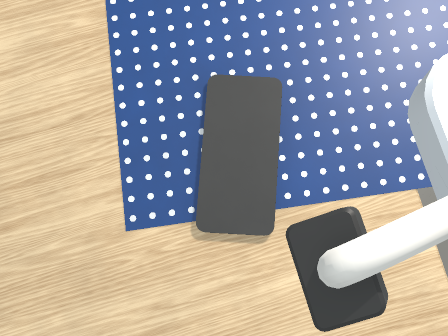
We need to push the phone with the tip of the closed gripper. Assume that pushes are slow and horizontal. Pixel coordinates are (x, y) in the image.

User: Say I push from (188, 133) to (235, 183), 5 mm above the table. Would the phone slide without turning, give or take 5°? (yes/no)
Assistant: no
